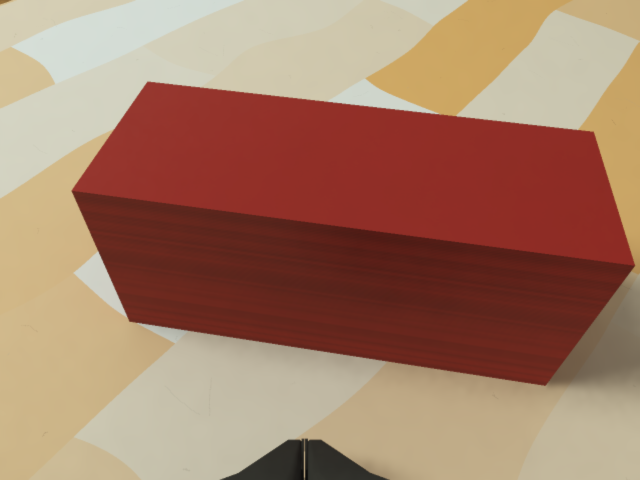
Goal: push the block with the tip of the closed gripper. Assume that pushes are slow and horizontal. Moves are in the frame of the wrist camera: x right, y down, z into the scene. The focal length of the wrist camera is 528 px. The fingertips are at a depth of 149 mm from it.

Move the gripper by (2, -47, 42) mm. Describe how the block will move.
It slides, and turns clockwise by about 10° (seen from above).

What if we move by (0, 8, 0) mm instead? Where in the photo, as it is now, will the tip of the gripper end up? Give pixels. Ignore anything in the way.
(304, 476)
